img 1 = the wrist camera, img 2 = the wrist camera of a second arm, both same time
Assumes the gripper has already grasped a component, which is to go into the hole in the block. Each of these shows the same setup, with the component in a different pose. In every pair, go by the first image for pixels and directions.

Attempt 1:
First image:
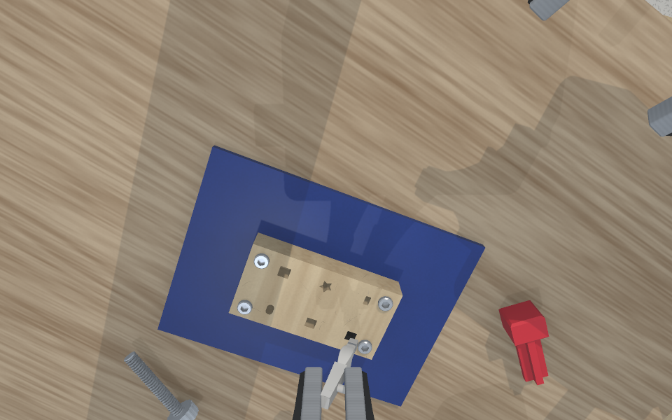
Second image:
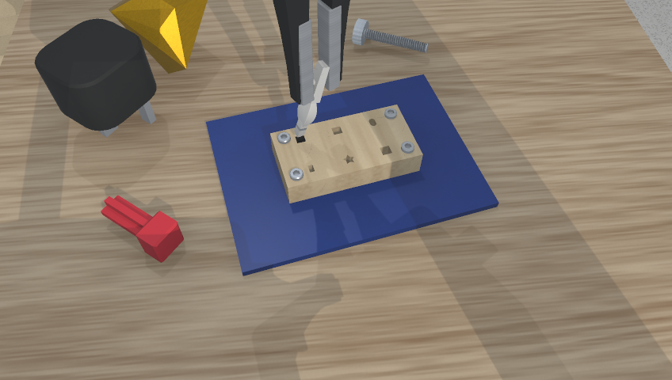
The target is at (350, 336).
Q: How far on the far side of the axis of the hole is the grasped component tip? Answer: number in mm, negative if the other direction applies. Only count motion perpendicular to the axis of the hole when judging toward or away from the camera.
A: -0.5
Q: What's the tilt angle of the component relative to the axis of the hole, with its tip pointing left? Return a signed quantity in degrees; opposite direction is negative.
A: -15.7
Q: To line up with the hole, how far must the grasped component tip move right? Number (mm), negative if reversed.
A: -1.6
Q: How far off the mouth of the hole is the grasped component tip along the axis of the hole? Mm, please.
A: 4.0 mm

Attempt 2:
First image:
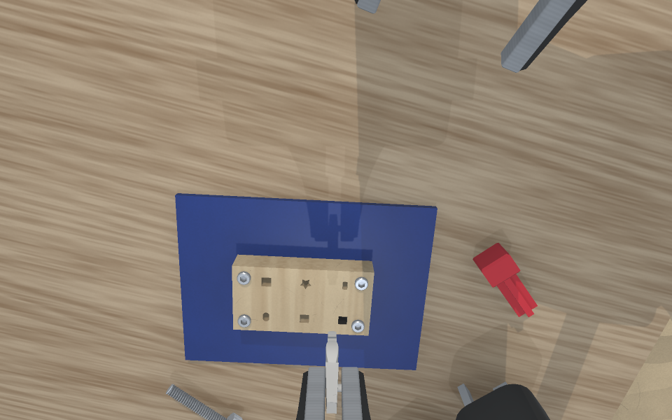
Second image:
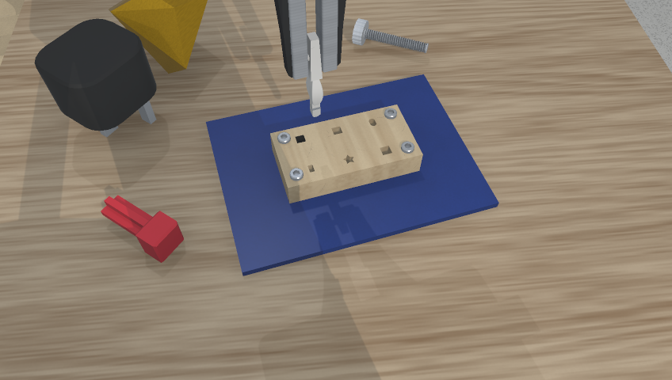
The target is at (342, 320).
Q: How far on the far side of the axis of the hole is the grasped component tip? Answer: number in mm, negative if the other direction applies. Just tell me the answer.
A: -8.8
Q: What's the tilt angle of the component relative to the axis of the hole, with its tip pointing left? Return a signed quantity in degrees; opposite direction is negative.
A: 0.0
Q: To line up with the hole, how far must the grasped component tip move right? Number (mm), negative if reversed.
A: 4.8
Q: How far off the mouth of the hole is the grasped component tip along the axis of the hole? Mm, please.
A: 23.1 mm

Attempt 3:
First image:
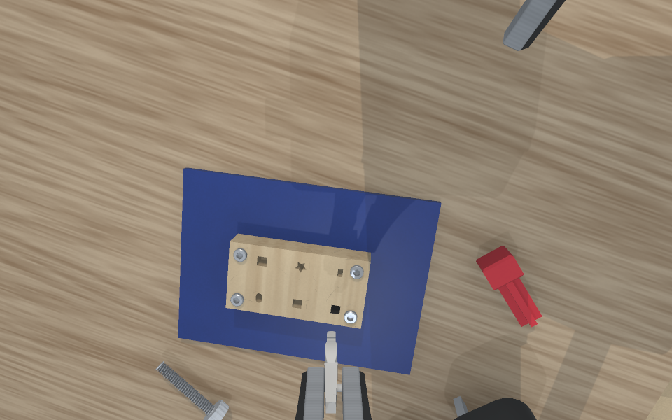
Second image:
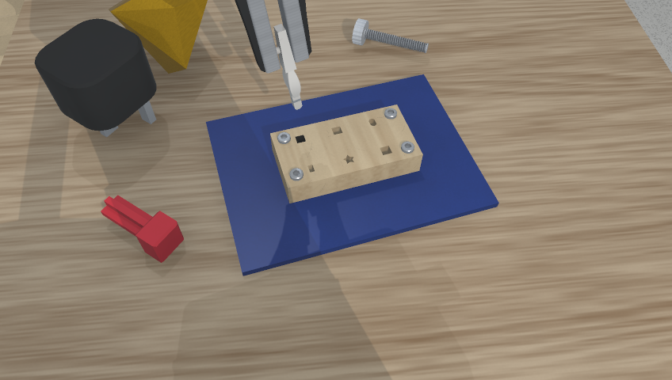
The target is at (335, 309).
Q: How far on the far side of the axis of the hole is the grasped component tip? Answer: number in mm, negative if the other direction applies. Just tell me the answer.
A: 0.0
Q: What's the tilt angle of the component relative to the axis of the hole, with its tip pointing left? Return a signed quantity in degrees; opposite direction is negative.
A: 6.2
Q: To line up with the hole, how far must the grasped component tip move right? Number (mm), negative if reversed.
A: -0.2
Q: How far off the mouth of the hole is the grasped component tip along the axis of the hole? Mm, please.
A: 20.9 mm

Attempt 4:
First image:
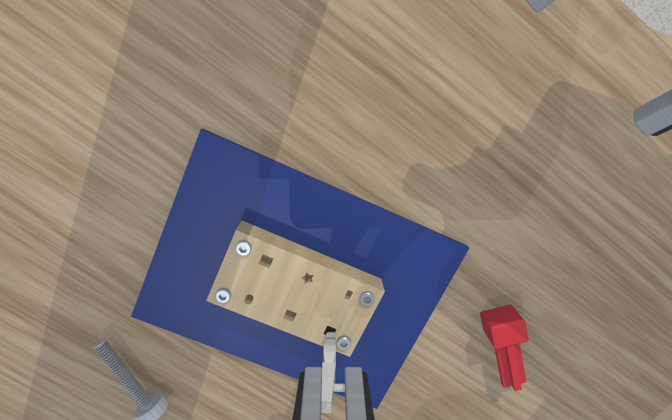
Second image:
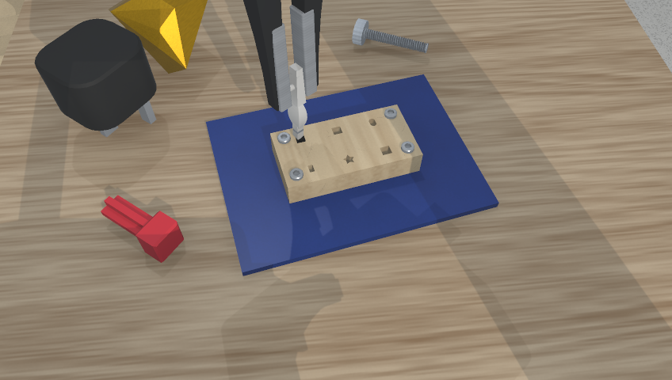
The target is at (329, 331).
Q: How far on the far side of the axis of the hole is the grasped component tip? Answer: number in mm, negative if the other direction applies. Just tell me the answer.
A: 0.9
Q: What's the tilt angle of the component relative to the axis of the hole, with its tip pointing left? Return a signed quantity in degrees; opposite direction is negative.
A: -2.8
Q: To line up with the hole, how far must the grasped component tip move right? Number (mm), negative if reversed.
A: -0.5
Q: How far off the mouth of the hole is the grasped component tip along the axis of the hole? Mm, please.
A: 0.2 mm
